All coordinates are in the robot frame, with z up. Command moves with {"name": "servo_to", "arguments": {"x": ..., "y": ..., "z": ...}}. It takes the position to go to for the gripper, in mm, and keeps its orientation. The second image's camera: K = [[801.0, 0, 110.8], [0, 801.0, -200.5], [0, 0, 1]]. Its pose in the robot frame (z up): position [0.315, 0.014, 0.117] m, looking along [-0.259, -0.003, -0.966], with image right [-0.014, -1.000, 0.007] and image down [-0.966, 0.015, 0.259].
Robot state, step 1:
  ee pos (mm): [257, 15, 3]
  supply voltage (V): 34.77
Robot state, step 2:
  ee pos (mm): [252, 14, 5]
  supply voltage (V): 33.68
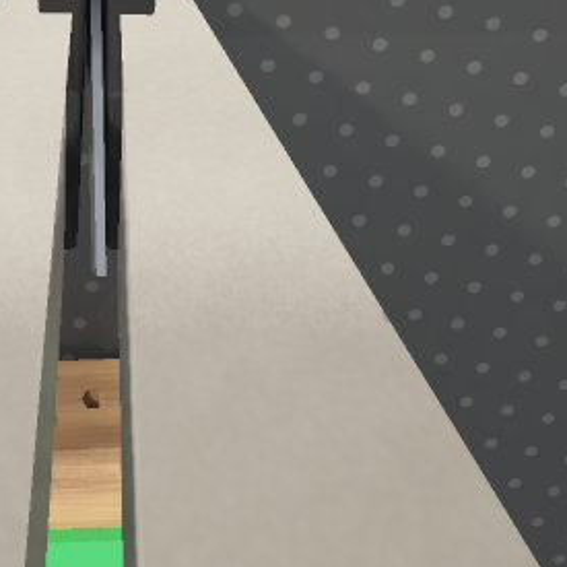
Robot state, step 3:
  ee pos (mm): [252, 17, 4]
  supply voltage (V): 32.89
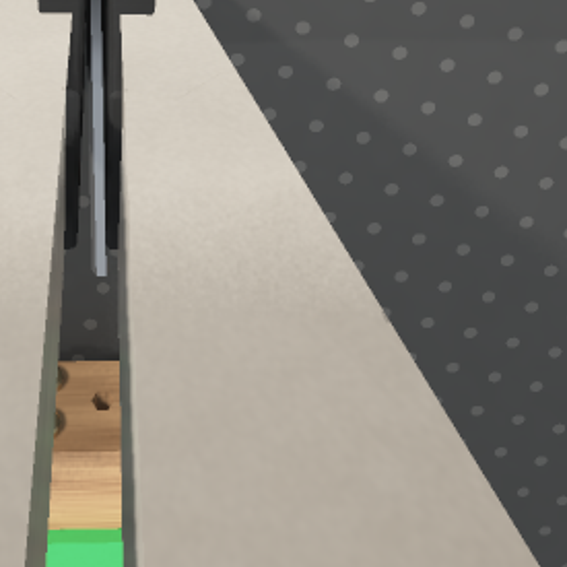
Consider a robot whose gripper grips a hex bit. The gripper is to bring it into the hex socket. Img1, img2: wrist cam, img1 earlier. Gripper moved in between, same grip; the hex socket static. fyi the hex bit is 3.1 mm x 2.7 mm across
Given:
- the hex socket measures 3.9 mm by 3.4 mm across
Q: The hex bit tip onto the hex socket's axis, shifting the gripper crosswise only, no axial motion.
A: {"name": "servo_to", "arguments": {"x": 252, "y": 17, "z": 4}}

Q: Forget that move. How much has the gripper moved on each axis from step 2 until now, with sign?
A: [0, 3, -1]
